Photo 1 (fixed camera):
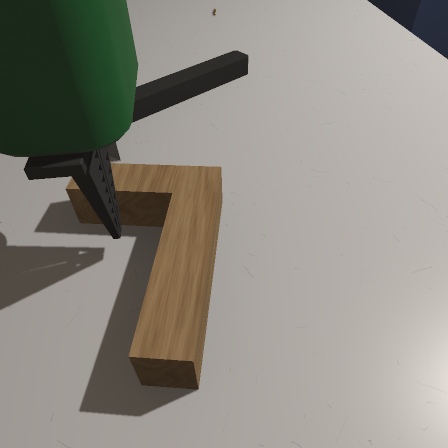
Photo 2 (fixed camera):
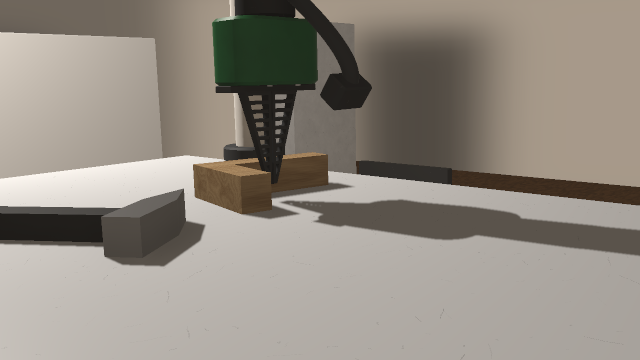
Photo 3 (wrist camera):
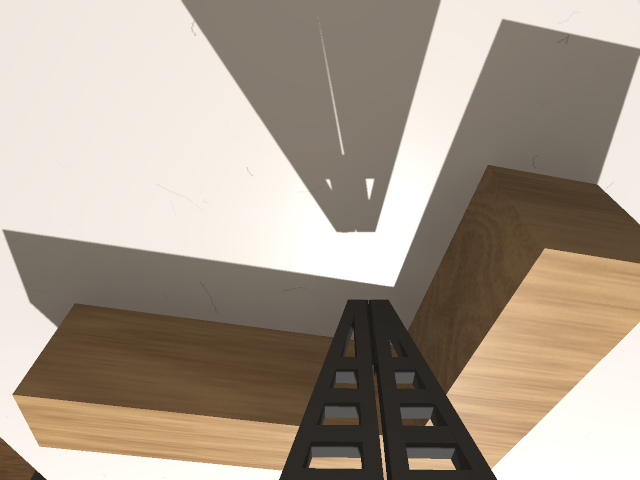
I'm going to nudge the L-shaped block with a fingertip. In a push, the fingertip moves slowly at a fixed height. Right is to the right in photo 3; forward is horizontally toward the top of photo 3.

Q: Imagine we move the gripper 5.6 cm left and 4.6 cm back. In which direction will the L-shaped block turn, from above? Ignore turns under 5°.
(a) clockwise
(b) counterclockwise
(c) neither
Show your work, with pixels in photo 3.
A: The push goes from (367, 305) to (192, 397).
In photo 3, it goes mostly left.
The center of mass is at (342, 375).
The push's line passes above the center of mass.
Pushing left, above the center of mass, turns it counterclockwise.
Answer: b
